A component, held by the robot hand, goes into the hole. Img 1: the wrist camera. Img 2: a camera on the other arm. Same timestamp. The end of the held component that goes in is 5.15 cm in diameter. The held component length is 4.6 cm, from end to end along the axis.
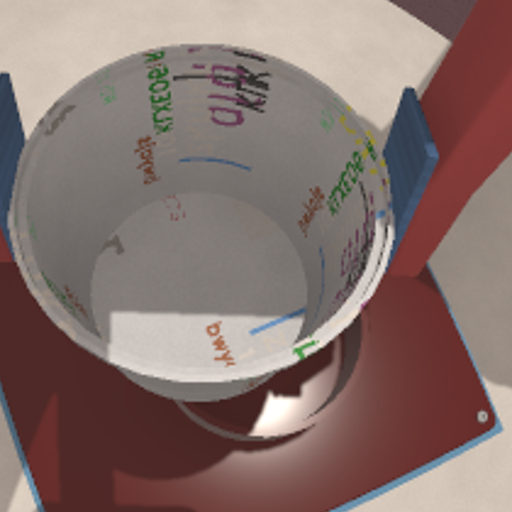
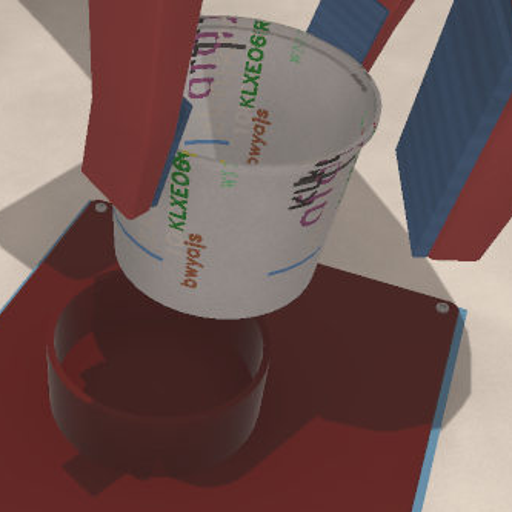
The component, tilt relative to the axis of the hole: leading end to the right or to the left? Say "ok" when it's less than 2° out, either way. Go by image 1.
ok

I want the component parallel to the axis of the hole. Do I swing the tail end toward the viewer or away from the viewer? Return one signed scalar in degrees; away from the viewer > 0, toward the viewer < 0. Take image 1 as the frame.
-2

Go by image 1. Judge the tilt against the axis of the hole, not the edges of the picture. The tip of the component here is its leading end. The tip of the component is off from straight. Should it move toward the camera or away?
away
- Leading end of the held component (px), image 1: (199, 289)
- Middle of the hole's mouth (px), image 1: (261, 324)
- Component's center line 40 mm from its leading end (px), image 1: (202, 204)
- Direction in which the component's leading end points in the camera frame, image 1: [-0.04, 0.25, 0.97]
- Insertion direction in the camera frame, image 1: [-0.03, 0.22, 0.98]
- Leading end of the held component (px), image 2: (215, 247)
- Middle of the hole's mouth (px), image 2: (159, 337)
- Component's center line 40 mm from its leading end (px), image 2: (237, 108)
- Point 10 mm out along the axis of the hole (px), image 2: (161, 309)
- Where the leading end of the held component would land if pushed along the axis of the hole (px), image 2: (206, 312)
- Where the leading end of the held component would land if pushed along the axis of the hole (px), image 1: (198, 316)
